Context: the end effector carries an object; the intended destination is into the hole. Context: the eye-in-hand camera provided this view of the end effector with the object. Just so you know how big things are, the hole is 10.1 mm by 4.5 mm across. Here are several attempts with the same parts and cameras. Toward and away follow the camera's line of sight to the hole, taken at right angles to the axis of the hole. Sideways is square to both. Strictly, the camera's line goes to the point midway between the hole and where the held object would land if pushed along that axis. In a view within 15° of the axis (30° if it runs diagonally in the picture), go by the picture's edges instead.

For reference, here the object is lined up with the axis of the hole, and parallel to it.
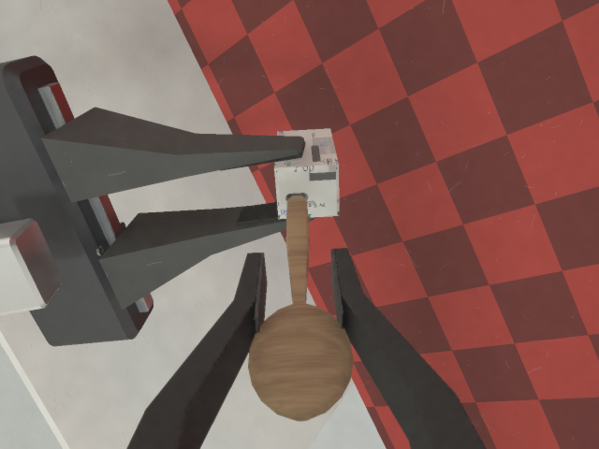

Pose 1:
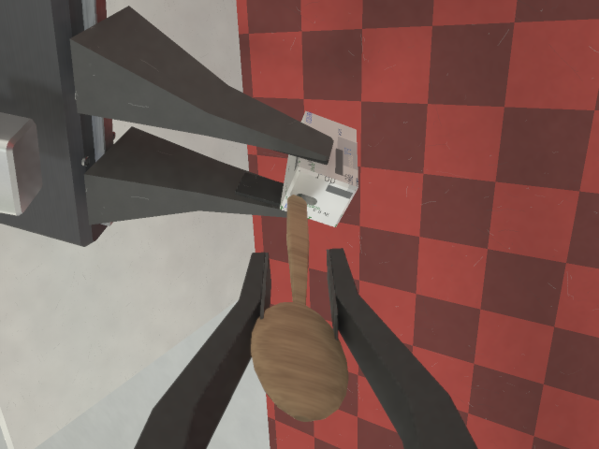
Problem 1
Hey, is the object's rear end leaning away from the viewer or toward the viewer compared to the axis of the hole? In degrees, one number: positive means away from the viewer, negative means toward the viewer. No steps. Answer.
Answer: -12
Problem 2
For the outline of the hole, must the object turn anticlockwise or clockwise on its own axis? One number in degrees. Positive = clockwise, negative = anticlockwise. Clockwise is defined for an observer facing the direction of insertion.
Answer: -1
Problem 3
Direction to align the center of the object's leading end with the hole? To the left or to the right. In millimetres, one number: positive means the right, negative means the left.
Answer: +4
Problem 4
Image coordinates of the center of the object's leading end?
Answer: [296, 197]
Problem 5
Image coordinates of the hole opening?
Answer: [306, 199]
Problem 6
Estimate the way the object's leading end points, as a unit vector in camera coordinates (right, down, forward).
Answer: [-0.01, -0.48, 0.88]

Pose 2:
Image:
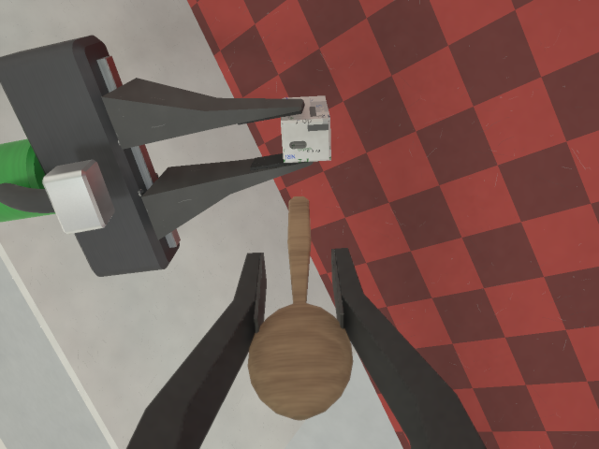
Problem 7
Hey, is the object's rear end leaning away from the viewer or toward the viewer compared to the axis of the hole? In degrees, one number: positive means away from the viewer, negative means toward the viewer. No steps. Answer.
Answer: 0
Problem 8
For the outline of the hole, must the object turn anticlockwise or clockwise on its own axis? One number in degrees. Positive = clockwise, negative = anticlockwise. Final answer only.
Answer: 0
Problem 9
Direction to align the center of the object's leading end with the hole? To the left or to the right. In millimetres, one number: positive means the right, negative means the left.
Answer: 0
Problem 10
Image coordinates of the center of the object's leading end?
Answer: [298, 198]
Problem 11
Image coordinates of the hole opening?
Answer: [298, 145]
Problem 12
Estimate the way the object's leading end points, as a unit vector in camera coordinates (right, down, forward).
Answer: [0.00, -0.48, 0.88]

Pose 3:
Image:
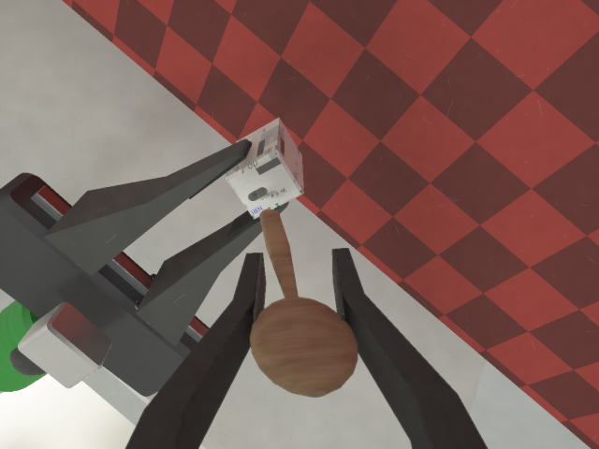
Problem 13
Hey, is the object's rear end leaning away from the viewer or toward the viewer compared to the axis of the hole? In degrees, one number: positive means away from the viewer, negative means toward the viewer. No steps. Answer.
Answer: -7
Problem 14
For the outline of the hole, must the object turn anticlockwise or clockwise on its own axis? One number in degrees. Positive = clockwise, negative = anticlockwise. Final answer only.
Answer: -30
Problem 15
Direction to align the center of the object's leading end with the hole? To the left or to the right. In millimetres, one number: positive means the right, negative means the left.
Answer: -6
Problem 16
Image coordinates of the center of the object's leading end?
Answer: [268, 211]
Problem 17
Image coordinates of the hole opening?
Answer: [257, 194]
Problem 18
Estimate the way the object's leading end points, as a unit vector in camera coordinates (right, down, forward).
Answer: [-0.15, -0.38, 0.91]

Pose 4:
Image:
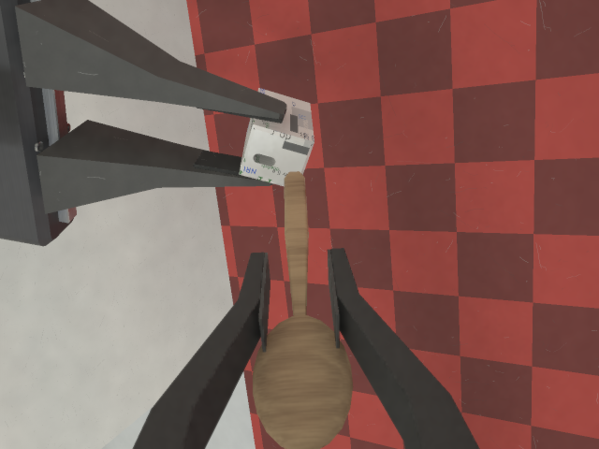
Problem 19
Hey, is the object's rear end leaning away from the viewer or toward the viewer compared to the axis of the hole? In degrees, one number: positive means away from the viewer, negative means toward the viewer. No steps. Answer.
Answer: +9
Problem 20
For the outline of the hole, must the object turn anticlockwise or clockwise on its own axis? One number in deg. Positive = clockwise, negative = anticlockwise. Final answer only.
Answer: +20
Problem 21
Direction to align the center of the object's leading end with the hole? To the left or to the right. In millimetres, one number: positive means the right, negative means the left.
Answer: -13
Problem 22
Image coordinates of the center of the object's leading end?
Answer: [294, 173]
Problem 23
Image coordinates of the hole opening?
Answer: [264, 160]
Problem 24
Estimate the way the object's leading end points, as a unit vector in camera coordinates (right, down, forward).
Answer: [-0.03, -0.67, 0.74]

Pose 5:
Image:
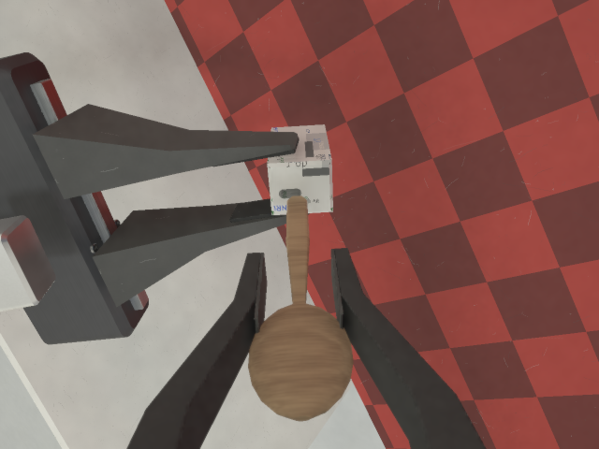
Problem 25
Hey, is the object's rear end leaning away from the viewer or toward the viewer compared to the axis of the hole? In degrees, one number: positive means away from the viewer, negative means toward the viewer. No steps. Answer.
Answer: 0
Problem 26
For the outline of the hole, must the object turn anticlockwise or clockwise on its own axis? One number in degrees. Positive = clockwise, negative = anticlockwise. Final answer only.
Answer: 0
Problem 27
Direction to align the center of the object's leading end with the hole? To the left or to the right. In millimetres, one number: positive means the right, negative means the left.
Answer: -3
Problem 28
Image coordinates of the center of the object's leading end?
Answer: [296, 197]
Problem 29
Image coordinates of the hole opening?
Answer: [290, 193]
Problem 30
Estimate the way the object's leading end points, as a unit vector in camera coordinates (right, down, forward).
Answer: [-0.01, -0.48, 0.88]

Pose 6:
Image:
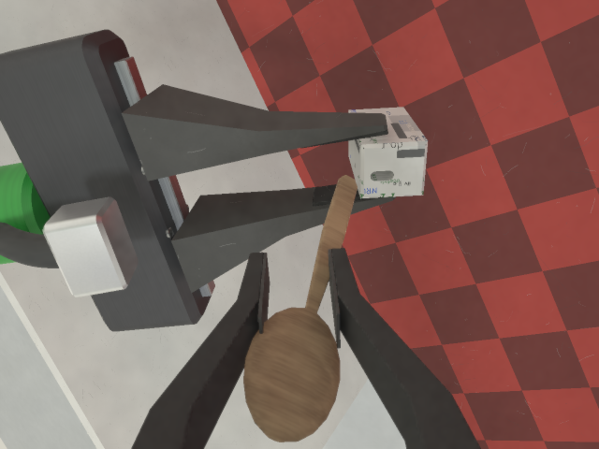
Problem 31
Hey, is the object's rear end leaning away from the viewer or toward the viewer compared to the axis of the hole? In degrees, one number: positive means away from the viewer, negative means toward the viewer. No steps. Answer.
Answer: +4
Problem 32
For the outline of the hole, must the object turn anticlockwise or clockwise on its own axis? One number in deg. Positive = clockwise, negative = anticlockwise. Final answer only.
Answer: -28
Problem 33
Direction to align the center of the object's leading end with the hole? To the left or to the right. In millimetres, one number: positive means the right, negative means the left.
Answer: +14
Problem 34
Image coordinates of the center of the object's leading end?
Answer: [349, 178]
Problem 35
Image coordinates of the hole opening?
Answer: [382, 175]
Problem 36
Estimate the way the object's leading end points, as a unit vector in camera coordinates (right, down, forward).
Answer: [0.24, -0.62, 0.75]

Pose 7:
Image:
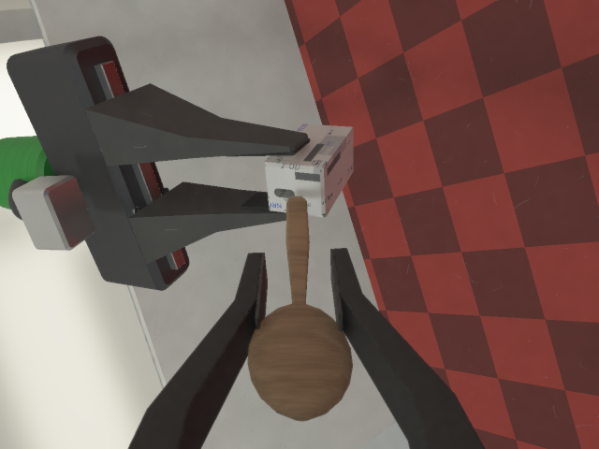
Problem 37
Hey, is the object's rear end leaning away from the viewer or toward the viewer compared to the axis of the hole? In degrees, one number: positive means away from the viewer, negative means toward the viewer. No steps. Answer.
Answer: -15
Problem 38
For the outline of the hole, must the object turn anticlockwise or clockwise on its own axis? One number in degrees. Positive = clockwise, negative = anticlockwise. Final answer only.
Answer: -6
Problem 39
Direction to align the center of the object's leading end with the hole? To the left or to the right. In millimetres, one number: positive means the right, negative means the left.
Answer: -6
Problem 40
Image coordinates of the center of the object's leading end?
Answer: [296, 197]
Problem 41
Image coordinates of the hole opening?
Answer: [284, 193]
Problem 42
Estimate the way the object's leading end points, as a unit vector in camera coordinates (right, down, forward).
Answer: [-0.01, -0.48, 0.88]
